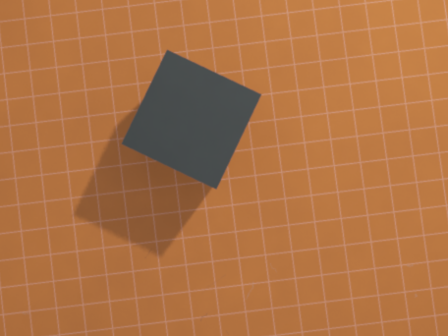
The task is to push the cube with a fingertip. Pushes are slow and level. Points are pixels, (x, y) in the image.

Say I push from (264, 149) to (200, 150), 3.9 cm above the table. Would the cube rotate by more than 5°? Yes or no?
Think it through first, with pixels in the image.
In the image, it goes mostly left.
The center of mass is at (193, 122).
The push's line passes below the center of mass.
Pushing left, below the center of mass, turns it clockwise.
Answer: Yes
